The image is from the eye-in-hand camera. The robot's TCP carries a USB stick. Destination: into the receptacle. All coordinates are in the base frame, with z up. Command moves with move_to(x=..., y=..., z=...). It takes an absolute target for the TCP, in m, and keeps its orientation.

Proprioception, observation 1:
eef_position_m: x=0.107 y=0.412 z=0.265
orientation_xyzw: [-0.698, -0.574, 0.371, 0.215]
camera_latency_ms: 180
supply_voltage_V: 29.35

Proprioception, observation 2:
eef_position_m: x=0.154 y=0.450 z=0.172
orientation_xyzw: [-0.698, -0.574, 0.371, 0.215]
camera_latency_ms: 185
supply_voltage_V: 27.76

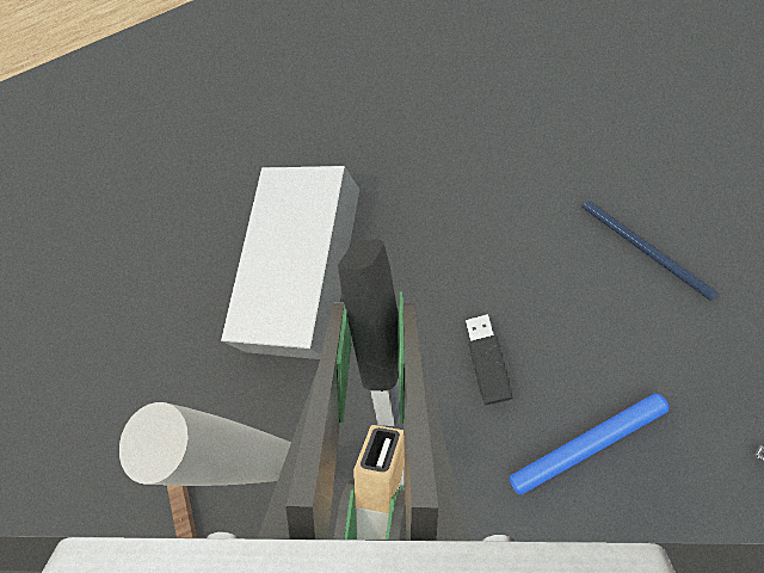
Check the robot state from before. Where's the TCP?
x=0.154 y=0.450 z=0.172
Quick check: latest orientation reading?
[-0.698, -0.574, 0.371, 0.215]
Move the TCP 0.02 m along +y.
move_to(x=0.154, y=0.470, z=0.172)
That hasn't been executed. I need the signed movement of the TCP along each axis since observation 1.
x=0.047 y=0.038 z=-0.093
